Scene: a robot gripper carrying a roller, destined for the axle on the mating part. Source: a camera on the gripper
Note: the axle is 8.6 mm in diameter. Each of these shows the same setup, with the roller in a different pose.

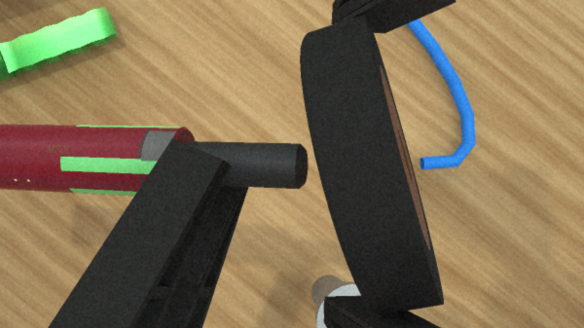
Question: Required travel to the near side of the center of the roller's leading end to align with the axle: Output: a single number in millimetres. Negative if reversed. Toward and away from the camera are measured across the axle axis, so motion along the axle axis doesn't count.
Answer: -2

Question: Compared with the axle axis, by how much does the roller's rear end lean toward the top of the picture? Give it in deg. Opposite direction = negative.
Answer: 15.8

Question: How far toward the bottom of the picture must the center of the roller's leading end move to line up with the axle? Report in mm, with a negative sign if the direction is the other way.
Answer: -1

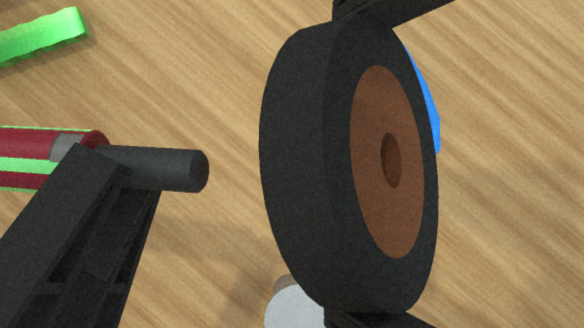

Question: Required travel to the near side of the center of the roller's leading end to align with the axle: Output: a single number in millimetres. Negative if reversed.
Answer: 0

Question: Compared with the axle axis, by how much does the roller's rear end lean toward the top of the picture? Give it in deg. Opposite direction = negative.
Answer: 8.4

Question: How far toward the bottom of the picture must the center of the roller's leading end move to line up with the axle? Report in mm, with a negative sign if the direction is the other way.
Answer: 3

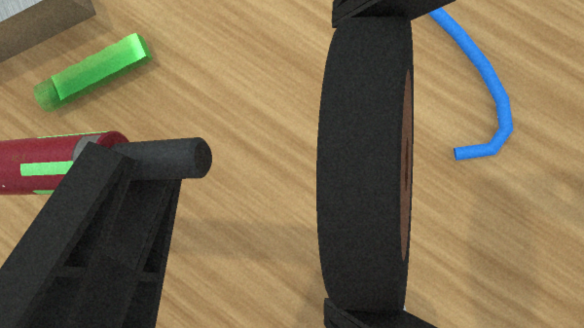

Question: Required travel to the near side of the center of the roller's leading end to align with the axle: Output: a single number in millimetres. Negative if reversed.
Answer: 0

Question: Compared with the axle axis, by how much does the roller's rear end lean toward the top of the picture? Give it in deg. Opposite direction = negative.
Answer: -4.2

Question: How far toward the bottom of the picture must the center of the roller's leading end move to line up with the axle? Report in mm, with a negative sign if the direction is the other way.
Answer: -2

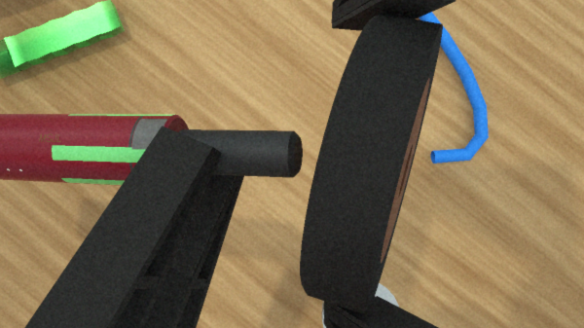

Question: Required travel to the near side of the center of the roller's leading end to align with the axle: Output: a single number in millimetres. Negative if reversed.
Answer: 1

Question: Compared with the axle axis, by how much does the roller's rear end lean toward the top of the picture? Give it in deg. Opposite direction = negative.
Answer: -12.7

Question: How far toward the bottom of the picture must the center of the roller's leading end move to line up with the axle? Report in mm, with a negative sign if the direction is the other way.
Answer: 0

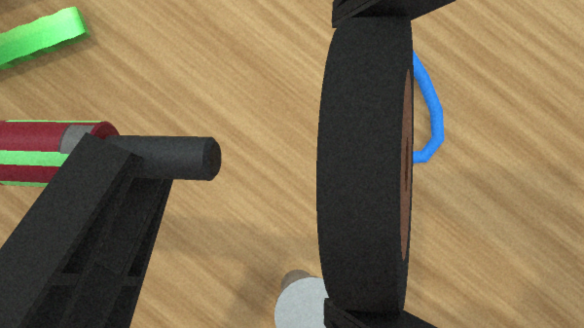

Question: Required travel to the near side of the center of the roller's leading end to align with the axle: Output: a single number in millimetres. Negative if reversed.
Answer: 0

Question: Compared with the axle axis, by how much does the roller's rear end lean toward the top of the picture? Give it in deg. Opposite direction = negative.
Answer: 0.0

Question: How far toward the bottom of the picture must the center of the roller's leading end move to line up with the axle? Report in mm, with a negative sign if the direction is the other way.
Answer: 0

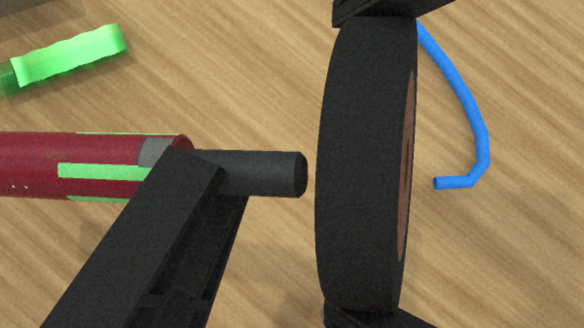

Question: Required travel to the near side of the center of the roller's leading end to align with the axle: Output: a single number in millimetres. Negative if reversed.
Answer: 1

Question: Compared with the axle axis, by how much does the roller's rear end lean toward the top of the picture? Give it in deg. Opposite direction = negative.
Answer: -2.3

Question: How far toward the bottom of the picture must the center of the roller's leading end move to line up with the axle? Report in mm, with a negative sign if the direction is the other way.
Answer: 3
